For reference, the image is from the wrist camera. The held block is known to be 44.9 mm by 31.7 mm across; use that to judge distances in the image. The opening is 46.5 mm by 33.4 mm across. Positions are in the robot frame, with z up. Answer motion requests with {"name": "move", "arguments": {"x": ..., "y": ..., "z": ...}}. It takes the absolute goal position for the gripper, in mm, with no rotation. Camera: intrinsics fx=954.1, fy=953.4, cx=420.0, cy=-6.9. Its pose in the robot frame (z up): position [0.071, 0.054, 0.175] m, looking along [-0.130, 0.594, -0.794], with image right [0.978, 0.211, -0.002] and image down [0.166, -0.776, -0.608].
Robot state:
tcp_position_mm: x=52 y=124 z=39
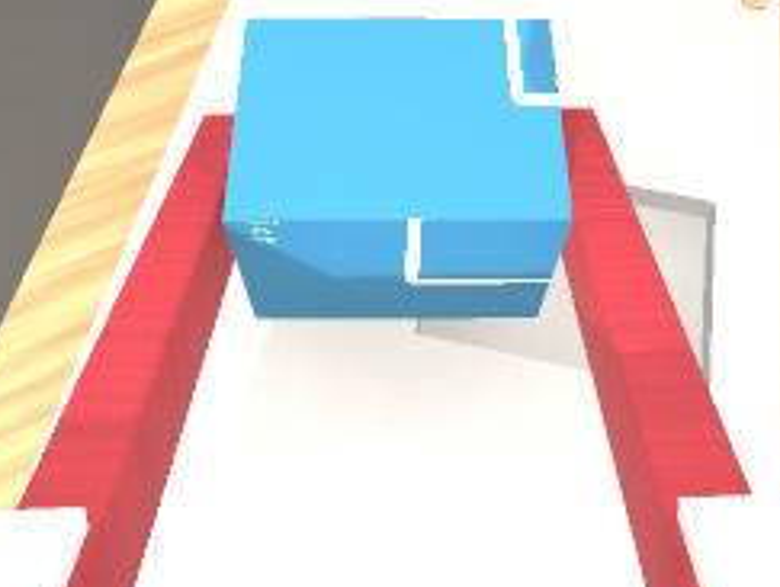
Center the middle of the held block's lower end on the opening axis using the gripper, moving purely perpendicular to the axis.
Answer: {"name": "move", "arguments": {"x": 82, "y": 124, "z": 39}}
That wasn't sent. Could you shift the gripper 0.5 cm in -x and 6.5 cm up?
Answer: {"name": "move", "arguments": {"x": 47, "y": 124, "z": 104}}
